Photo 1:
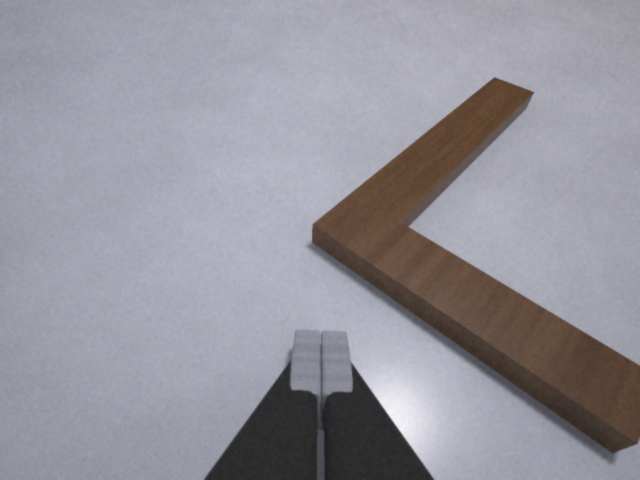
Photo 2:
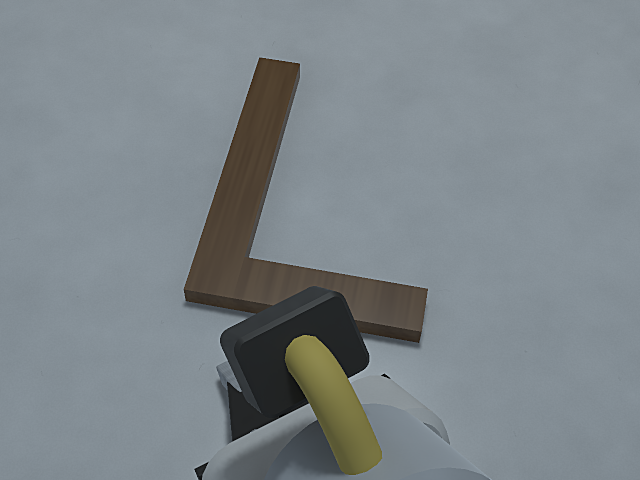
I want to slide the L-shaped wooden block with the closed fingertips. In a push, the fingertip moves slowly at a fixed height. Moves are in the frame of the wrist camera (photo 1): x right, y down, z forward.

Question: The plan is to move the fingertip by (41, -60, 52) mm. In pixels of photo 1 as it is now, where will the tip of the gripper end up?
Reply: (408, 187)

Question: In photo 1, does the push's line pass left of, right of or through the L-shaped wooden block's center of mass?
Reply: Left of it

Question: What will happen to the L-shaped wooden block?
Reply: It slides, and turns clockwise by about 10° (seen from above).
